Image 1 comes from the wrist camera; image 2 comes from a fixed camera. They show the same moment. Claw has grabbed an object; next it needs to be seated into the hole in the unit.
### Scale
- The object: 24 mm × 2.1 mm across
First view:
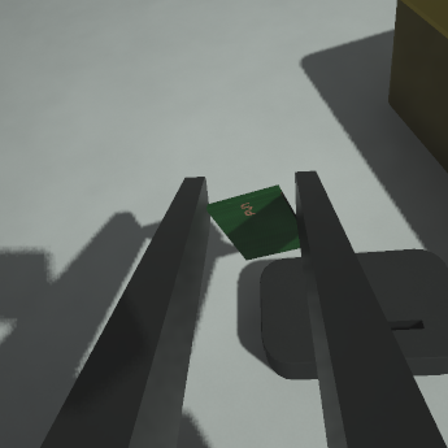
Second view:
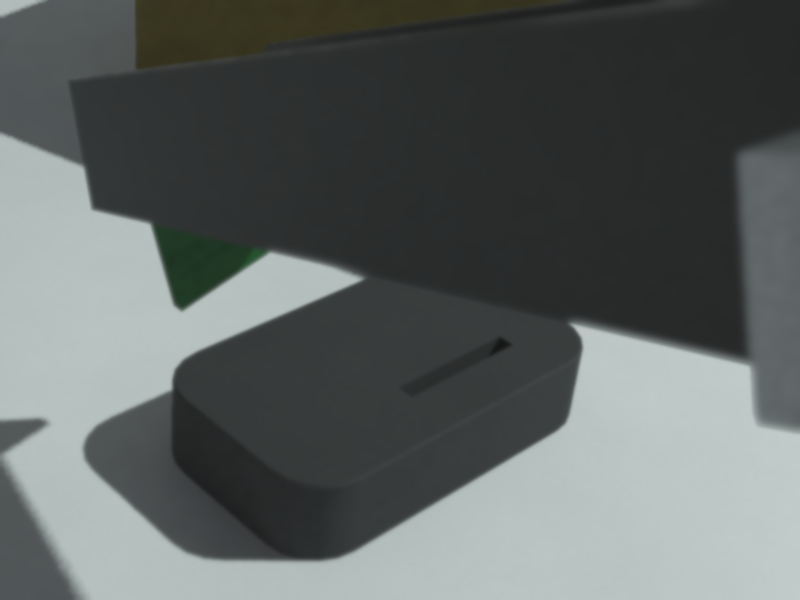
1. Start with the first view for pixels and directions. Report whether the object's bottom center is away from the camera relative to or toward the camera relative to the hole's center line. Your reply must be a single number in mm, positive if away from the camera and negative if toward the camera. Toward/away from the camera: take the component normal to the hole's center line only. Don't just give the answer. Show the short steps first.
The first view: bottom at (278, 251), hole at (384, 326)
The second view: bottom at (239, 268), hole at (457, 365)
Let g be the gap along the axis, d the offset away from the first view's camera, and s the offset to the right in the first view
s ≈ -35.1 mm
In the first view it looks 15.7 mm out along the axis: 0.43 g + 0.88 d + 0.21 s = 15.7
In the second view it looks 10.0 mm out along the axis: 0.81 g + 0.41 d + 0.41 s = 10.0
Solving: g = 22.4 mm, d = 15.3 mm
=> +15.3
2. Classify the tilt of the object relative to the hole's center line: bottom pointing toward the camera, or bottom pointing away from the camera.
Away
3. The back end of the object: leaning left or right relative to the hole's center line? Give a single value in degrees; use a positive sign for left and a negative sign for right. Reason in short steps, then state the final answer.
Bottom at (278, 251)
30 mm back along its center line: (243, 200)
If it were straight, that would be at (268, 195)
The difference has a component of 25.0 px left
At about 3.26 px/mm, that's 25.0 / 3.26 = 7.7 mm
Its back end leans asin(7.7 / 30) = 15° that way, so its bottom points right
=> +15
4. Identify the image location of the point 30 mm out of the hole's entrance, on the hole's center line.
(391, 281)
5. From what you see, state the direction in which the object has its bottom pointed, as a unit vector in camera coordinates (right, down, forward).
[0.43, 0.63, 0.64]
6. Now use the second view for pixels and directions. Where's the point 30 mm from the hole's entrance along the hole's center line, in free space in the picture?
(479, 213)
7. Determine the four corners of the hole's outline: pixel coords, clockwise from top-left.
(398, 387), (499, 336), (513, 344), (411, 397)
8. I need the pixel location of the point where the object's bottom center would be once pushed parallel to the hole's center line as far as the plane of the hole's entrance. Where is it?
(235, 384)
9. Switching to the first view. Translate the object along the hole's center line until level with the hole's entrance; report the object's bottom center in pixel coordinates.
(283, 283)
